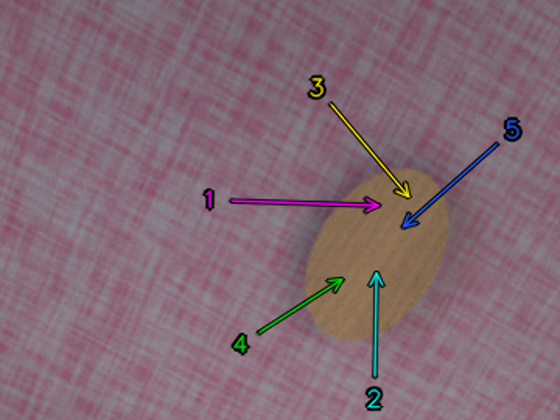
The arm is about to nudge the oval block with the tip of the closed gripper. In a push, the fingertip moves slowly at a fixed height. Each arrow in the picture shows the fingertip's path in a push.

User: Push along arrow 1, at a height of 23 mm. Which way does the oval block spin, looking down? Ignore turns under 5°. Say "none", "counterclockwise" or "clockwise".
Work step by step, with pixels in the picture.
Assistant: The push goes from (231, 200) to (378, 205).
In the picture, it goes mostly right.
The center of mass is at (376, 255).
The push's line passes above the center of mass.
Pushing right, above the center of mass, turns it clockwise.
Answer: clockwise
